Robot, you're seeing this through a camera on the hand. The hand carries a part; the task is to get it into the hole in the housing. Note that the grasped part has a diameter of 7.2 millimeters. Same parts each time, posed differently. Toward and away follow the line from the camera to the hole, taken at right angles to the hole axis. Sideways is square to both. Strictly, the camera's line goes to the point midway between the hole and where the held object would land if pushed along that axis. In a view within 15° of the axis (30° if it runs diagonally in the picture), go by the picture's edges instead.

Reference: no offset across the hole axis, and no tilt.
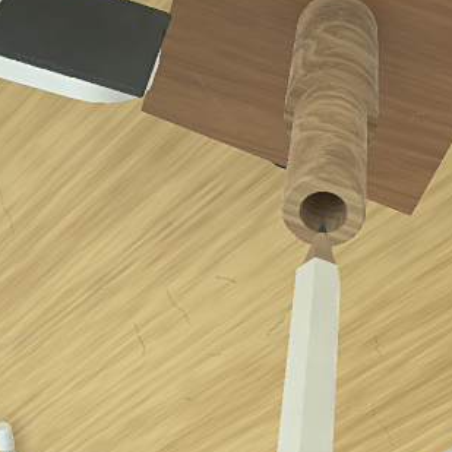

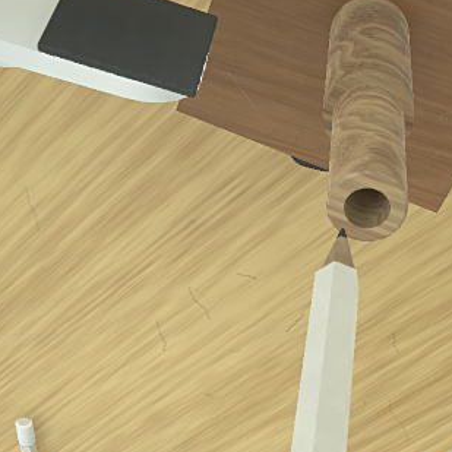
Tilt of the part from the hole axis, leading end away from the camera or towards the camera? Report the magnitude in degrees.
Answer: 0 degrees
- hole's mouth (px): [367, 208]
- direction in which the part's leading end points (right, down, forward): [0.06, -0.69, 0.72]

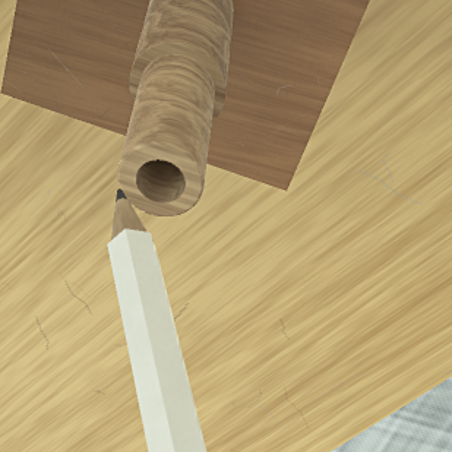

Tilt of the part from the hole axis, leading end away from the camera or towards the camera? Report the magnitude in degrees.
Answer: towards, 1 degree
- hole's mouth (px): [160, 181]
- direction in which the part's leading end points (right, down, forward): [-0.28, -0.73, 0.62]

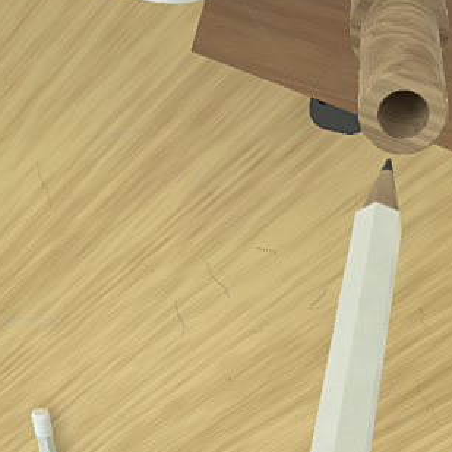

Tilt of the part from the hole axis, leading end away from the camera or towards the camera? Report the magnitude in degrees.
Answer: towards, 9 degrees
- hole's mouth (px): [403, 114]
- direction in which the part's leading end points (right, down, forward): [0.14, -0.79, 0.60]

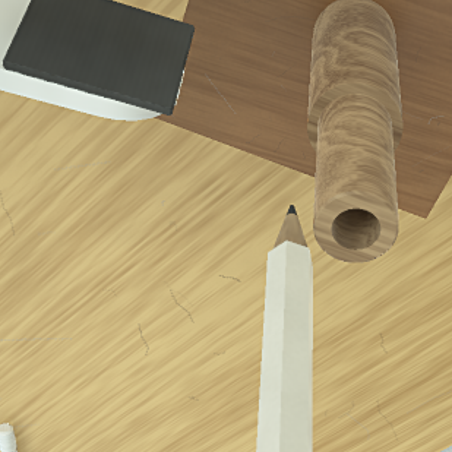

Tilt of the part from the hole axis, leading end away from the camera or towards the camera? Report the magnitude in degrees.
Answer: towards, 1 degree
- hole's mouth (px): [356, 229]
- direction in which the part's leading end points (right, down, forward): [-0.02, -0.72, 0.69]

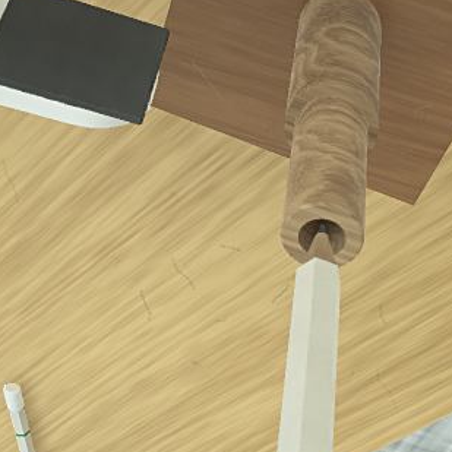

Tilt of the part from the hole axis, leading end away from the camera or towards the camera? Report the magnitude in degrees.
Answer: away, 5 degrees
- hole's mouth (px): [322, 238]
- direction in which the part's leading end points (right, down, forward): [0.03, -0.70, 0.72]

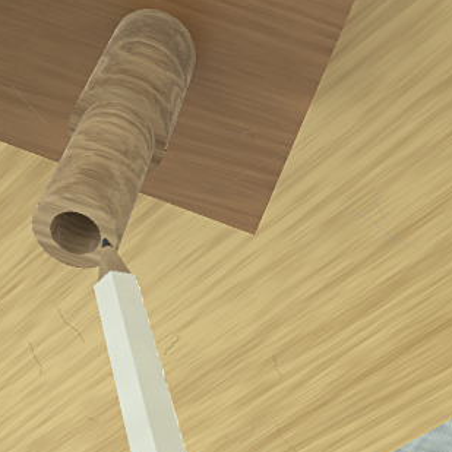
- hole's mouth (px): [75, 233]
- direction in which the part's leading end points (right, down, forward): [-0.32, -0.66, 0.68]

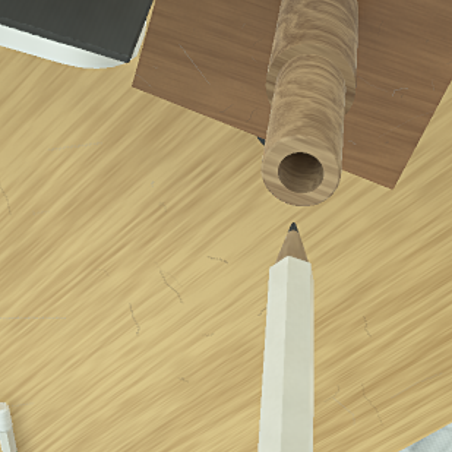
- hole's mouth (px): [300, 173]
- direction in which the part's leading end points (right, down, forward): [-0.02, -0.70, 0.72]
